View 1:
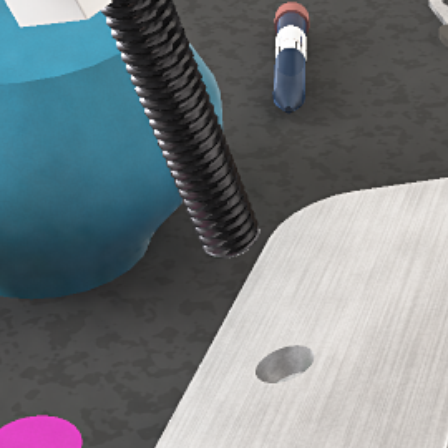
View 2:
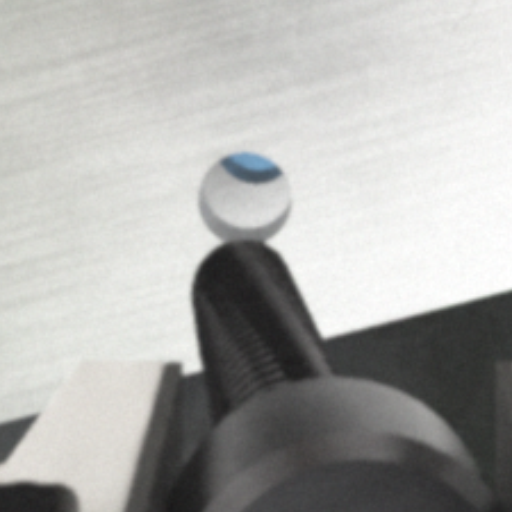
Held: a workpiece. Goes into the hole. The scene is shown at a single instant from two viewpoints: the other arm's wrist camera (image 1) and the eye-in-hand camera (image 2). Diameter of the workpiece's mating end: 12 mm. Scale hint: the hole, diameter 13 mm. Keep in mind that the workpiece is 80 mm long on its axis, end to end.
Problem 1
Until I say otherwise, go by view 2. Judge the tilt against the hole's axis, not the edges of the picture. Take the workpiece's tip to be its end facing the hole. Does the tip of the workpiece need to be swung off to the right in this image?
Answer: Yes.
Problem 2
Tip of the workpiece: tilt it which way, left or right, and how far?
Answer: 7° to the right
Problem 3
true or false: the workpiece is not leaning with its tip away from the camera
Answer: false
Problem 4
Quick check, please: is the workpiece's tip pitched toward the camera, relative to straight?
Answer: No
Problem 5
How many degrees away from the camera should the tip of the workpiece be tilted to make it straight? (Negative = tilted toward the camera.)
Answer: -9°
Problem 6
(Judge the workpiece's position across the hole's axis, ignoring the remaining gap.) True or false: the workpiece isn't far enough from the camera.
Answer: True
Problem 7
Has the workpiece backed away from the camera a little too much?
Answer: No
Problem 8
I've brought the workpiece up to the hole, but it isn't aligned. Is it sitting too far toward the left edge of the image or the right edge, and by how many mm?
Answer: The right edge, 1.6 mm
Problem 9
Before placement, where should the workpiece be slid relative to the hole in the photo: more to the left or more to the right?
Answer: It should be slid more to the left.
